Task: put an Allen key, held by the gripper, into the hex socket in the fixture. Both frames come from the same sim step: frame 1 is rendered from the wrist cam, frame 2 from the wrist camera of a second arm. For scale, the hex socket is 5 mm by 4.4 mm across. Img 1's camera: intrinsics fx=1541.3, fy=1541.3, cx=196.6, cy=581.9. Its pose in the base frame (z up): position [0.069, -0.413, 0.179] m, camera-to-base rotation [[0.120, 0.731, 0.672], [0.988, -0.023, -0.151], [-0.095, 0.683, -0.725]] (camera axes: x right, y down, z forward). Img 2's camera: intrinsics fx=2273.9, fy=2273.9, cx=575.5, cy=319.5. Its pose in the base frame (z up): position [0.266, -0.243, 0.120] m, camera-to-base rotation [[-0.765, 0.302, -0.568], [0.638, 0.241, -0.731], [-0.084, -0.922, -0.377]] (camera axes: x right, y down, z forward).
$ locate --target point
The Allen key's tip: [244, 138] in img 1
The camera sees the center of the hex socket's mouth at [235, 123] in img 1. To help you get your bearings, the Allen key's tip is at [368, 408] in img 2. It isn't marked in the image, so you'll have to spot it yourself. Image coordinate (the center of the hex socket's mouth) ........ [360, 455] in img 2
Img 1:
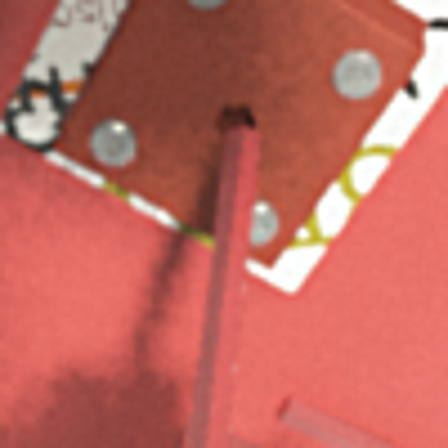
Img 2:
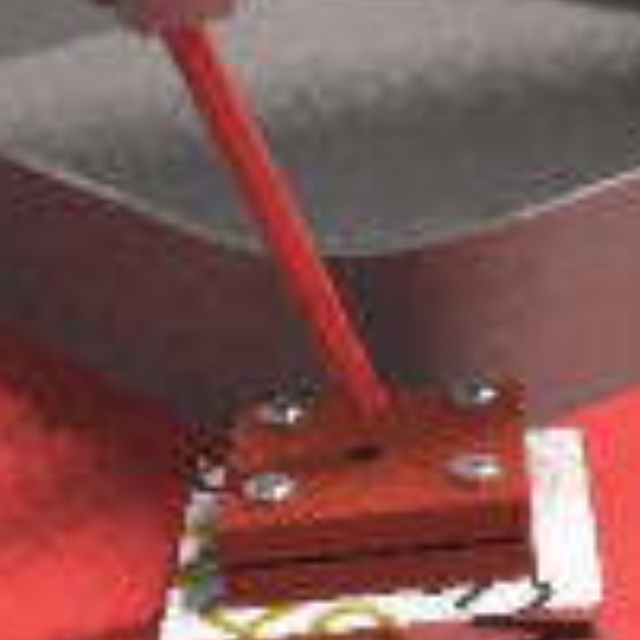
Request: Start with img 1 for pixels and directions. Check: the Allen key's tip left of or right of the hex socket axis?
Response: Right
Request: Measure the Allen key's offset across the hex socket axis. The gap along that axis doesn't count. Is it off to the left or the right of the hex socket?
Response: right
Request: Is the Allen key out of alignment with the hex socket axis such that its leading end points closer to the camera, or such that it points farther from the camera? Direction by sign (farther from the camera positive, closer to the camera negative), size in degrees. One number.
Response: -17
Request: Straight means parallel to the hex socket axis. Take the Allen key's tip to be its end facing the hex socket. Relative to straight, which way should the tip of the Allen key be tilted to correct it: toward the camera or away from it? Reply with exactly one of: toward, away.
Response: away
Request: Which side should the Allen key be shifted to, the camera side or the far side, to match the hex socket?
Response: The far side, 1.2 mm.
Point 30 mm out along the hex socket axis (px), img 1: [212, 263]
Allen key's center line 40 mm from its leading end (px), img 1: [208, 437]
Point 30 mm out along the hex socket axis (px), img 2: [325, 193]
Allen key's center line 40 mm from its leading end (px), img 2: [212, 90]
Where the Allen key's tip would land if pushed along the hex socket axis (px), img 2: [374, 456]
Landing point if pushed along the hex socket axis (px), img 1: [247, 115]
